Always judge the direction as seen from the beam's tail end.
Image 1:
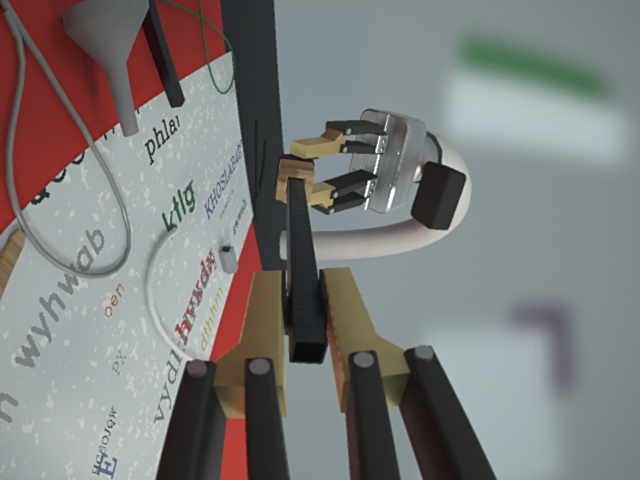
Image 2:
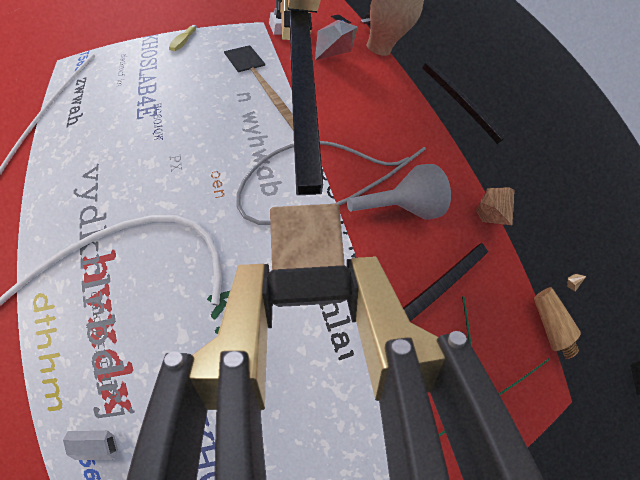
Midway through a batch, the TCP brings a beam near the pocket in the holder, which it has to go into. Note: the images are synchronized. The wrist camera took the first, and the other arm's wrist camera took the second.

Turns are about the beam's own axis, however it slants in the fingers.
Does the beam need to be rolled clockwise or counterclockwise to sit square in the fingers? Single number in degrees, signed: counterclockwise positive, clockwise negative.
10
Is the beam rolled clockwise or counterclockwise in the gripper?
clockwise
